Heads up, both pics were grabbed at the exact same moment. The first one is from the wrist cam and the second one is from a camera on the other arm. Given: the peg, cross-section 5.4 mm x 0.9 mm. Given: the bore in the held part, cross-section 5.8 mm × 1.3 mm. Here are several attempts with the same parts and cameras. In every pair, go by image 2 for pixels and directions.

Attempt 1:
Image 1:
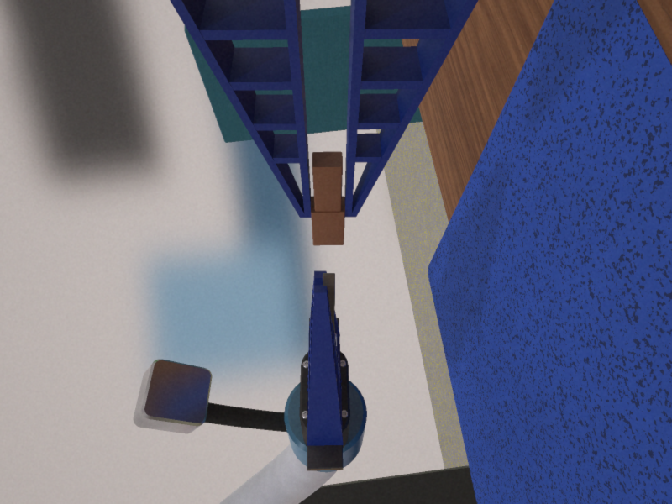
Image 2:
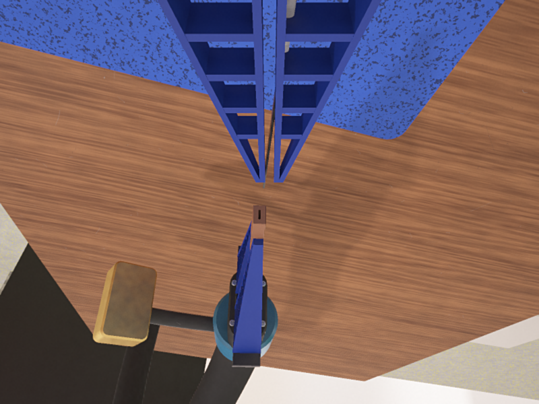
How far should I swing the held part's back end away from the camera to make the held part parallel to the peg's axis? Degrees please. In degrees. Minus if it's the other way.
0

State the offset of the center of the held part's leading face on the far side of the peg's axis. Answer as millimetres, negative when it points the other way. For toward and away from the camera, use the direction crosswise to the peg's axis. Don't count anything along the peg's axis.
0

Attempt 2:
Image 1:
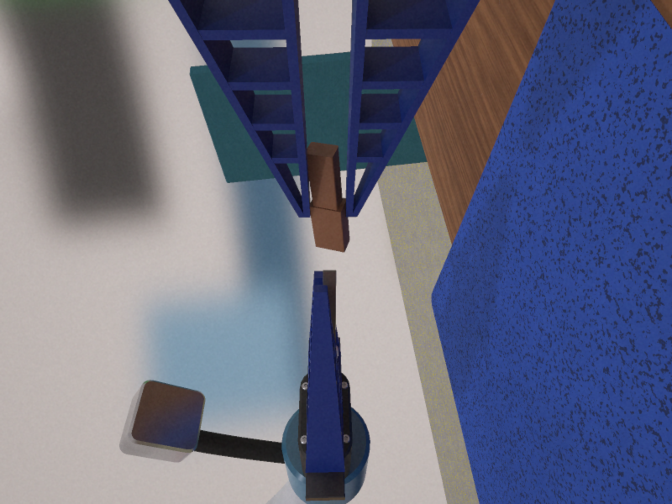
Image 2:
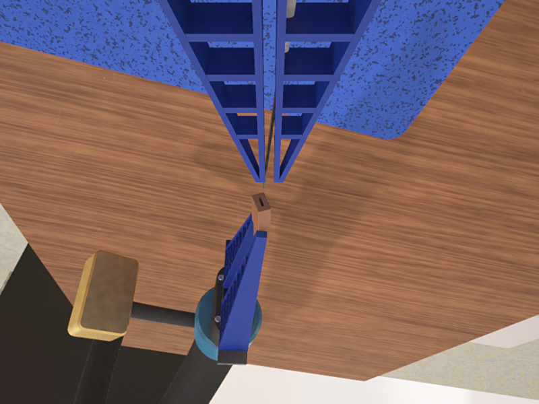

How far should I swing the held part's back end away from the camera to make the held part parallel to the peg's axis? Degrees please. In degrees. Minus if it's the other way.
4

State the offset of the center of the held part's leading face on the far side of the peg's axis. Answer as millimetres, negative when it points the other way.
1
